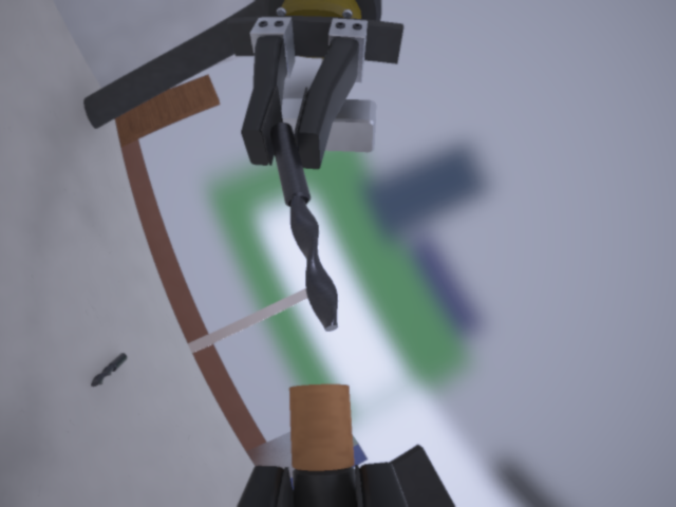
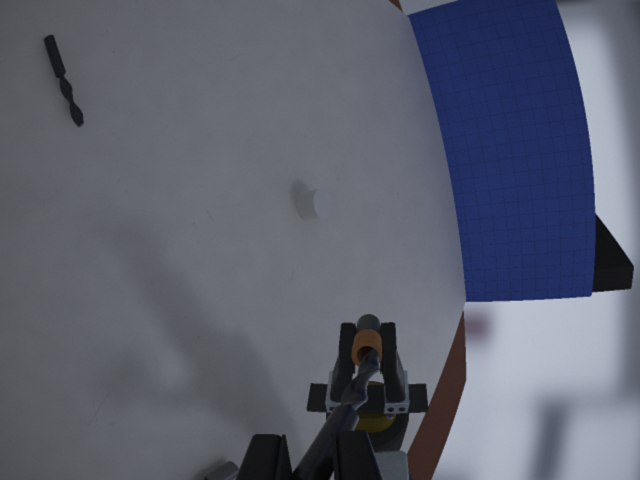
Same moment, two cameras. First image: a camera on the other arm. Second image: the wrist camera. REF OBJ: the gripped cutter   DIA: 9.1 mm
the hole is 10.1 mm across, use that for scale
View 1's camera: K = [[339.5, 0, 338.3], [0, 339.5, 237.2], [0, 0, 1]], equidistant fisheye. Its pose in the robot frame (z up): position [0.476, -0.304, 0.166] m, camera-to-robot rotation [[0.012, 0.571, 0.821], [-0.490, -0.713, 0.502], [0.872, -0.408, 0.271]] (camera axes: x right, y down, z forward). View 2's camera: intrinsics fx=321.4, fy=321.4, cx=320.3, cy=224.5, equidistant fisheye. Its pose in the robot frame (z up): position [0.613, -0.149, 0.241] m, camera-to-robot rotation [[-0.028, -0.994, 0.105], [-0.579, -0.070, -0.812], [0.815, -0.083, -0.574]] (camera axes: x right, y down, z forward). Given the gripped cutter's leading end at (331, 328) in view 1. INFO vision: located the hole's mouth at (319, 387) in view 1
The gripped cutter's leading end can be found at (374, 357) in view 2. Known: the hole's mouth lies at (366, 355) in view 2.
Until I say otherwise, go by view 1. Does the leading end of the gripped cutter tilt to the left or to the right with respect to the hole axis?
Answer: Right

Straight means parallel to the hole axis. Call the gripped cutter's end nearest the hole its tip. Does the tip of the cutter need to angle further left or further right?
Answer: Further left

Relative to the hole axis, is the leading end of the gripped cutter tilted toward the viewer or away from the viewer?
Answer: Away

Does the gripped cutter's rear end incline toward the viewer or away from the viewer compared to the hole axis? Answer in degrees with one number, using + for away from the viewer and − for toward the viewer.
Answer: -4

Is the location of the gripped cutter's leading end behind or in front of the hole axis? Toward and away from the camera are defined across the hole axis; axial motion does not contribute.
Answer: Behind

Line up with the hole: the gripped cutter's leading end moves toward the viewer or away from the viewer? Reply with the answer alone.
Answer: Toward
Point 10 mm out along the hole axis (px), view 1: (317, 350)
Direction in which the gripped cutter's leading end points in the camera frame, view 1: [0.26, 0.87, -0.42]
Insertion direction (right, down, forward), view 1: [0.06, 0.86, -0.51]
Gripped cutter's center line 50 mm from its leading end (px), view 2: (339, 425)
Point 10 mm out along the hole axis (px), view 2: (366, 362)
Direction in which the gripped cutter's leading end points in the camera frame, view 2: [0.36, -0.07, 0.93]
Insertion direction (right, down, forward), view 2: [0.16, 0.02, 0.99]
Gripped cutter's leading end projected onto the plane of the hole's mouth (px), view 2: (374, 344)
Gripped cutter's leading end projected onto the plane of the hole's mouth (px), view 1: (334, 388)

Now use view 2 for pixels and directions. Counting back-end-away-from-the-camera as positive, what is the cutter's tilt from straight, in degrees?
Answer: 5 degrees
